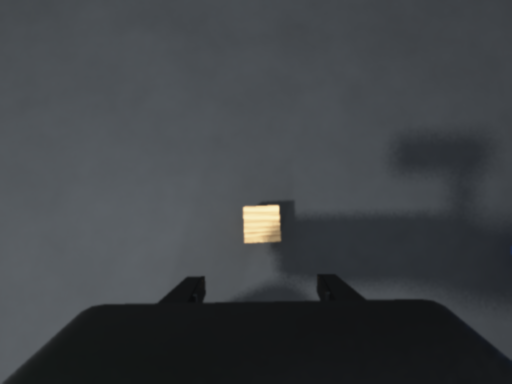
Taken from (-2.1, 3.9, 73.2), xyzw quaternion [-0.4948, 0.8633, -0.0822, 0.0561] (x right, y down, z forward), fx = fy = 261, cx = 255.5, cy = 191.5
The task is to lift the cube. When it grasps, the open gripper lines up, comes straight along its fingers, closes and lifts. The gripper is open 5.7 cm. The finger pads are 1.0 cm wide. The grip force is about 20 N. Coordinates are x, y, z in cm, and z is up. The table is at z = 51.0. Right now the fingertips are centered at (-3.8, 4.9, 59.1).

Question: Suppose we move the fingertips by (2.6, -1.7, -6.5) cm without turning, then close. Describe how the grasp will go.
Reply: It's held firmly, and lifts cleanly.

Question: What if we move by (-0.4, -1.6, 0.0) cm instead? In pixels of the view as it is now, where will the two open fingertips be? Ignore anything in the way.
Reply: (237, 274) and (347, 272)

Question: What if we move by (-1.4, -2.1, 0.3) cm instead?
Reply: (254, 288) and (368, 286)

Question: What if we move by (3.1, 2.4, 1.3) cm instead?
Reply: (126, 256) and (245, 254)
